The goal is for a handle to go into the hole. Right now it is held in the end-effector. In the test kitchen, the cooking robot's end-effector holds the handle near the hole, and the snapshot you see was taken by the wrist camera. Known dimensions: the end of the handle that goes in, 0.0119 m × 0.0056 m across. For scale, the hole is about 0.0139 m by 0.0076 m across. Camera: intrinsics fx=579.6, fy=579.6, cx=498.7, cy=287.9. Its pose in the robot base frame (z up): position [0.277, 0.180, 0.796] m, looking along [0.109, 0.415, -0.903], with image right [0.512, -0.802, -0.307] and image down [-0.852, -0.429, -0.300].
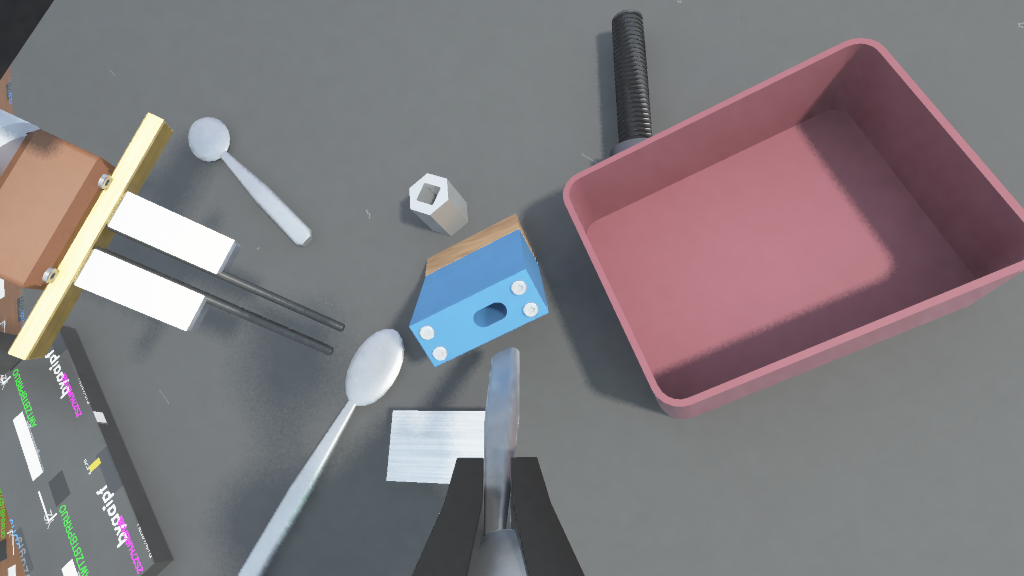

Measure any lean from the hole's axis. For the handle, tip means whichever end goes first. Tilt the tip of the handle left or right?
Left
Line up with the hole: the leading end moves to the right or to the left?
left
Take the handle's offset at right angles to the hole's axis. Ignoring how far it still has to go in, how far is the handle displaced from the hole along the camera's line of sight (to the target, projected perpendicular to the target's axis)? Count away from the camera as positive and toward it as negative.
+15.6 mm
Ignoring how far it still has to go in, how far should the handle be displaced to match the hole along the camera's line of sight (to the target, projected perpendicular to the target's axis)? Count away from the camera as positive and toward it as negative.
-15.6 mm
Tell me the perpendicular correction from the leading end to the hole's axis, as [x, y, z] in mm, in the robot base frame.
[8.7, 8.8, 11.2]
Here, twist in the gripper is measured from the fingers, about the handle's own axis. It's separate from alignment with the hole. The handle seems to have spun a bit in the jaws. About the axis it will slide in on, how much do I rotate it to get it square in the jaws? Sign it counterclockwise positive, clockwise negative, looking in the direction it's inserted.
-27°
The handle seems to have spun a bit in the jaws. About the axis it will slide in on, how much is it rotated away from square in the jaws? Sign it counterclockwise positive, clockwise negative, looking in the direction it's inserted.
27°
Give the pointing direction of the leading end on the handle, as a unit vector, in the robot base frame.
[0.40, 0.50, -0.77]
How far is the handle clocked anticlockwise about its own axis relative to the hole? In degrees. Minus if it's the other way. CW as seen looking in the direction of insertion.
0
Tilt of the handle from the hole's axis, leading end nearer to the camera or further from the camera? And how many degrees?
further, 2 degrees
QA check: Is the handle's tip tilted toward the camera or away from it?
The tip is tilted 2° away from the camera.
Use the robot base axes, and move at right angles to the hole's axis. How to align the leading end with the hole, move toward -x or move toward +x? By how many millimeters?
+x, 8.7 mm
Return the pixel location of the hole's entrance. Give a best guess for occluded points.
(490, 314)
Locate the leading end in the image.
(505, 352)
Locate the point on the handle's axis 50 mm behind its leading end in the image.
(501, 420)
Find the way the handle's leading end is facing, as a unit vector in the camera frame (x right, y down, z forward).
[0.04, -0.32, 0.95]
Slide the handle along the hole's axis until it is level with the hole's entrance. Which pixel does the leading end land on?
(505, 350)
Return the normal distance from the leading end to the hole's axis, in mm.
16.7 mm
